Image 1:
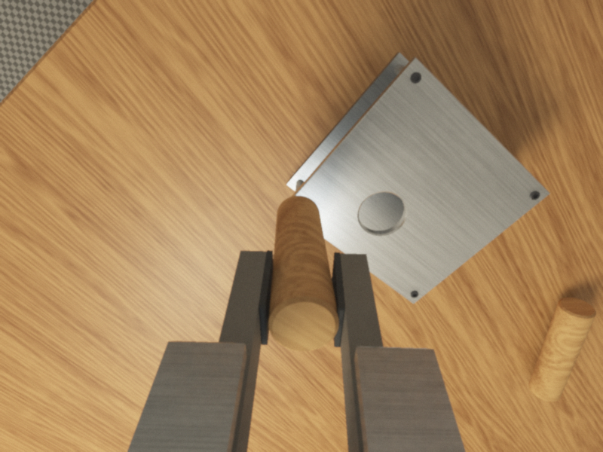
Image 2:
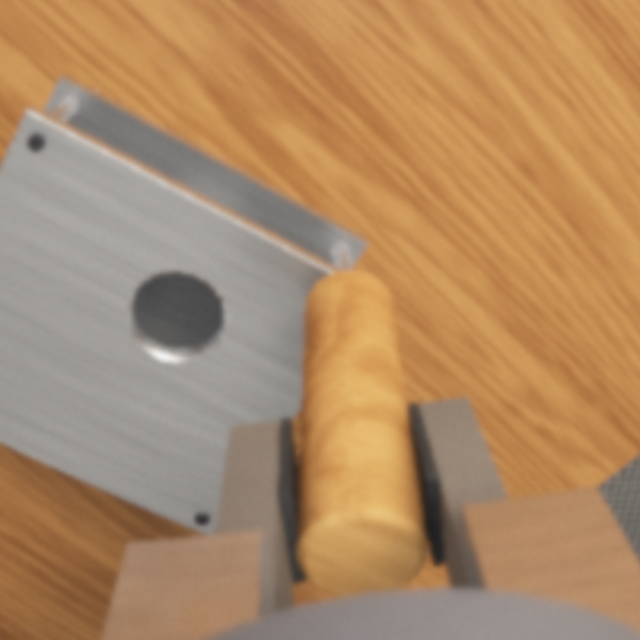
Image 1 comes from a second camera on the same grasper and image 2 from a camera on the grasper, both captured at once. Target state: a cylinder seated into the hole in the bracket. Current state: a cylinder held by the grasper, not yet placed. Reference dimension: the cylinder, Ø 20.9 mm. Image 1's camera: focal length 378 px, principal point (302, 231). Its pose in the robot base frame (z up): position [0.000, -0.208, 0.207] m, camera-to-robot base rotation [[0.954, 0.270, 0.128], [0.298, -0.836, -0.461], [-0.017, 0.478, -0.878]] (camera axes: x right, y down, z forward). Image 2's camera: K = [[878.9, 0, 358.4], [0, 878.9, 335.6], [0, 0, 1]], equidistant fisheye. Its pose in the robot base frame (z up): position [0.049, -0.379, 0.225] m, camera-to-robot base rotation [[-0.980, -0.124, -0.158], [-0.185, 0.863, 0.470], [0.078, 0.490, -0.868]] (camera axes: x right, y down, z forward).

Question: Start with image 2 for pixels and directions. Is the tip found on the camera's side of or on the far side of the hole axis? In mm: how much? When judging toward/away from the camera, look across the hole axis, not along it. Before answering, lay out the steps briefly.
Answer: Image 2: tip at (349, 307), hole at (176, 317)
Image 1: tip at (298, 214), hole at (382, 214)
Let g be the gap along the axis, d the offset away from image 2's camera, and s the offset to the right in image 2
s ≈ 41.1 mm
In image 2 it looks -10.9 mm out along the axis: 0.48 g + 0.86 d - 0.17 s = -10.9
In image 1 it looks -14.2 mm out along the axis: 0.47 g - 0.72 d - 0.52 s = -14.2
Solving: g = 4.5 mm, d = -7.0 mm
=> 7.0 mm to the camera's side
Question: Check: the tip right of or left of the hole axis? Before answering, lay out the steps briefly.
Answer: Tip at (349, 307), hole at (176, 317)
Gap along the axis ≈ 4.5 mm
Pushed straight in, it lands at (348, 298)
Its miss has a component of 170.9 px right
Scale that way ≈ 4.16 px/mm
Offset = 170.9 / 4.16 = 41.1 mm
=> Right
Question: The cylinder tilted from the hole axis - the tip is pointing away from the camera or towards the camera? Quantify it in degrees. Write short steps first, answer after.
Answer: If it were straight, the cylinder would be seen about 28° from end-on
It's seen about 30° from end-on
Its tail end leans 30 - 28 = 2° away from the camera, so its tip points towards the camera
=> 2° towards
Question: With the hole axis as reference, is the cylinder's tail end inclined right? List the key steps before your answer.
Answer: Tip at (349, 307)
50 mm back along its center line: (356, 440)
If it were straight, that would be at (367, 431)
The difference has a component of 10.4 px left
At about 5.31 px/mm, that's 10.4 / 5.31 = 2.0 mm
Its tail end leans asin(2.0 / 50) = 2° that way, so its tip points right
=> No
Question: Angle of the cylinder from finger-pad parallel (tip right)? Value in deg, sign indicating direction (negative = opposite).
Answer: 3
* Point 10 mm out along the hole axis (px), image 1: (385, 223)
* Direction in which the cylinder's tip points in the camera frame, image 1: [-0.03, -0.45, 0.89]
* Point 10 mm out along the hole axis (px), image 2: (172, 337)
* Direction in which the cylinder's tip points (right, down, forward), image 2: [-0.04, -0.52, 0.85]
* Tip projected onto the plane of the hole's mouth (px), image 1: (298, 210)
